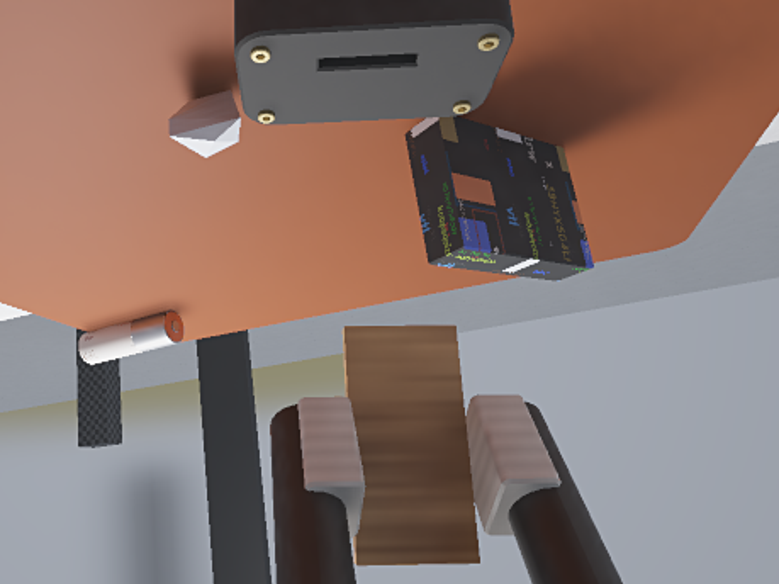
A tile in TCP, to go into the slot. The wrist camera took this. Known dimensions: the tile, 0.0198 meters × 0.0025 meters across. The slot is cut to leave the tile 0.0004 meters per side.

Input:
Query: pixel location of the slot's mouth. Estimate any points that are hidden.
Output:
(368, 62)
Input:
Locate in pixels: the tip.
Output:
(398, 327)
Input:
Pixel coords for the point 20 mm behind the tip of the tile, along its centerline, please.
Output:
(407, 441)
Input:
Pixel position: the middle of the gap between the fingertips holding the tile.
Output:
(405, 423)
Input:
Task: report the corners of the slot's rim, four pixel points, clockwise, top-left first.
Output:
(319, 60), (419, 54), (416, 64), (318, 69)
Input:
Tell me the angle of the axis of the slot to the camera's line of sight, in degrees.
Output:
54
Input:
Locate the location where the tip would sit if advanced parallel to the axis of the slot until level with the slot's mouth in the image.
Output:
(377, 47)
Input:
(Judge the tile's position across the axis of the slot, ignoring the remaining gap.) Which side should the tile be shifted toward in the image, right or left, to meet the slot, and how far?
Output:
Left, 2.0 mm
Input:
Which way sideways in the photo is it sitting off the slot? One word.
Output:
right
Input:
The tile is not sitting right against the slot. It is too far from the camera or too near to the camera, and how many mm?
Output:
Too near to the camera, by 4.4 mm.
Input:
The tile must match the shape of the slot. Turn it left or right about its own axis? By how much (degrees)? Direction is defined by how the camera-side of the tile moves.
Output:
4° left
